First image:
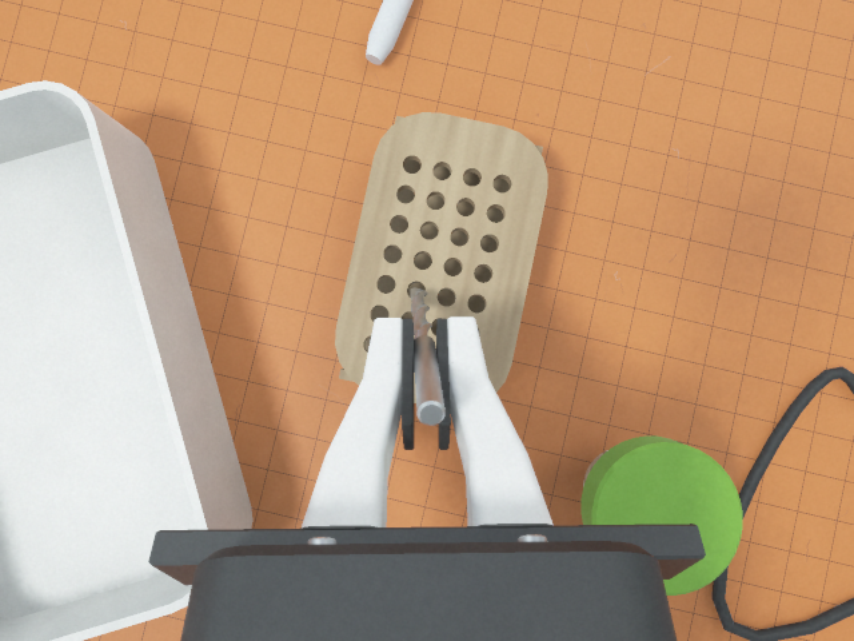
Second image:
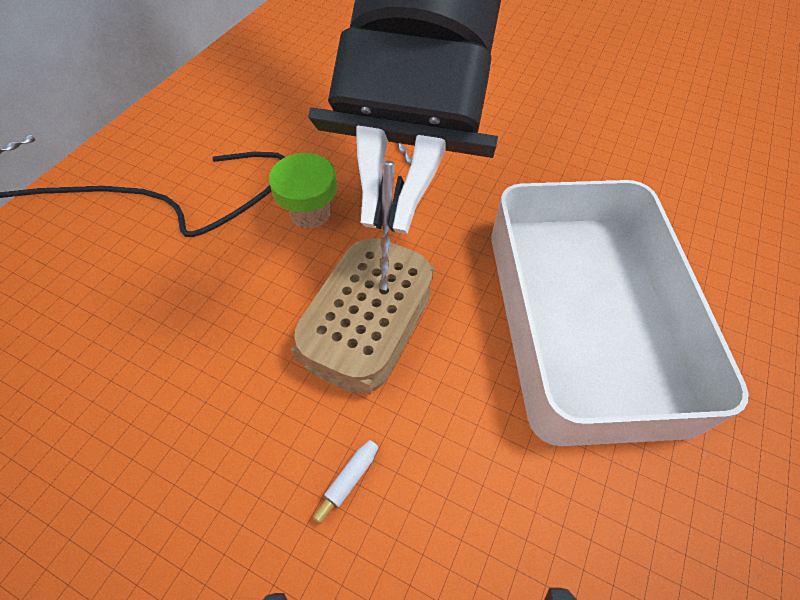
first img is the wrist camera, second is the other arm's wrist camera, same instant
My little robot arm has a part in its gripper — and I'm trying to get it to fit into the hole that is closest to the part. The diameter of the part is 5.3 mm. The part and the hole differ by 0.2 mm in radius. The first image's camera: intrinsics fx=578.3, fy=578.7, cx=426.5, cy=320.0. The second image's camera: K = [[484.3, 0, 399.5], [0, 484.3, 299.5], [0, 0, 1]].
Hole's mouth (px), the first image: (416, 290)
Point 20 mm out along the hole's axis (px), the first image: (415, 283)
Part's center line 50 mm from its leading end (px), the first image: (425, 362)
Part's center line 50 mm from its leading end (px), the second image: (386, 206)
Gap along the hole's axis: 0.8 mm
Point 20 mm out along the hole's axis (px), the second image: (383, 269)
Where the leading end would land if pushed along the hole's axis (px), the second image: (383, 289)
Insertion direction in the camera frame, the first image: [0.00, 0.05, 1.00]
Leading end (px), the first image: (418, 292)
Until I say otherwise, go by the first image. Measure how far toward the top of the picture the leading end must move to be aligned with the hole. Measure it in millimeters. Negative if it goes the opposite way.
0.6
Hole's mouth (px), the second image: (384, 290)
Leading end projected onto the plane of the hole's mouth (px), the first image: (418, 292)
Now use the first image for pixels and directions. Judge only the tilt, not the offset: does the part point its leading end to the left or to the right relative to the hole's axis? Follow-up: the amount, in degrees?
Left, 2.5 degrees
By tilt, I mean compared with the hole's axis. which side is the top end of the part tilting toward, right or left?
right
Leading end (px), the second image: (383, 288)
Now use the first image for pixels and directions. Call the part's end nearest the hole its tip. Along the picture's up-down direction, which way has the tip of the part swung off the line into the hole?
Upward
